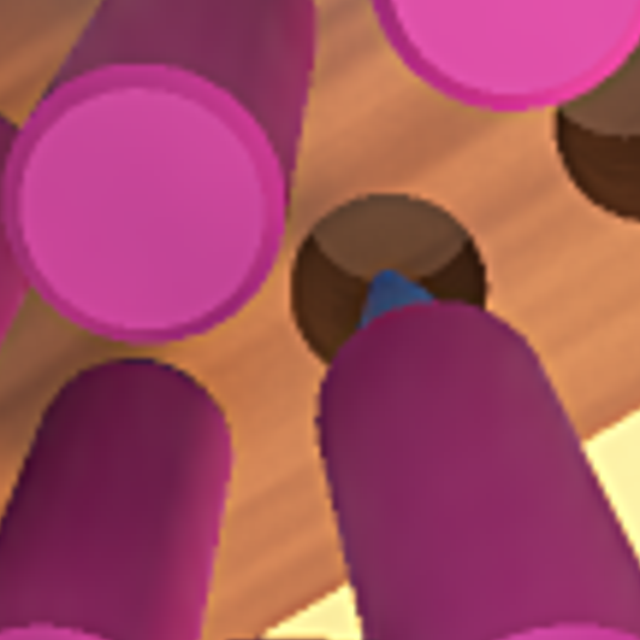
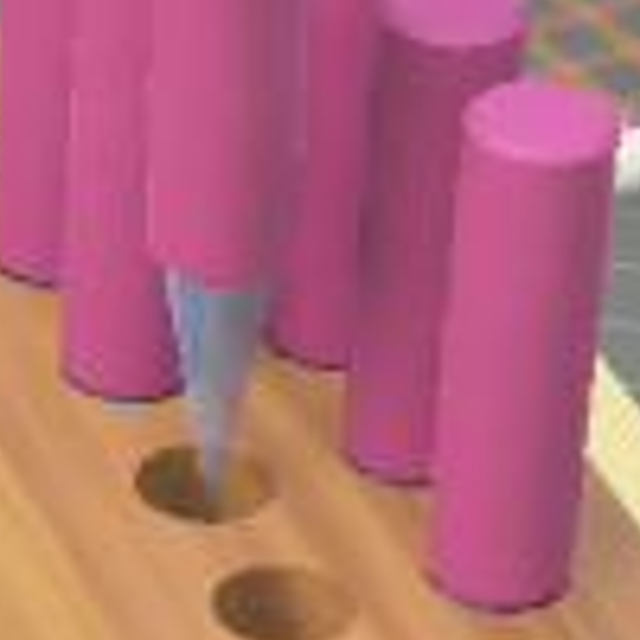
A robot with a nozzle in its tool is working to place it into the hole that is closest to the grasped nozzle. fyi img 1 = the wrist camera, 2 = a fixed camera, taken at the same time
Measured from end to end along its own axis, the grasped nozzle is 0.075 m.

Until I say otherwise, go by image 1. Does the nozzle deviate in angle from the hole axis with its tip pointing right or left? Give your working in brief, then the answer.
Tip at (387, 286)
50 mm back along its center line: (486, 562)
If it were straight, that would be at (378, 559)
The difference has a component of 107.6 px right
At about 20.35 px/mm, that's 107.6 / 20.35 = 5.3 mm
Its back end leans asin(5.3 / 50) = 6° that way, so its tip points left
=> Left
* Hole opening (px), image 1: (388, 291)
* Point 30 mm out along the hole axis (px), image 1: (383, 434)
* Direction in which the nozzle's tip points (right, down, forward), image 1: [-0.07, -0.44, 0.89]
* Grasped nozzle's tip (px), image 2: (212, 472)
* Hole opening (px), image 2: (204, 483)
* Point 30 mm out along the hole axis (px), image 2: (224, 208)
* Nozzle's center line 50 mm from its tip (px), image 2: (230, 35)
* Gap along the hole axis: 1.3 mm
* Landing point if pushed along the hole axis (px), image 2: (212, 484)
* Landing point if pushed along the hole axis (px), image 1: (387, 280)
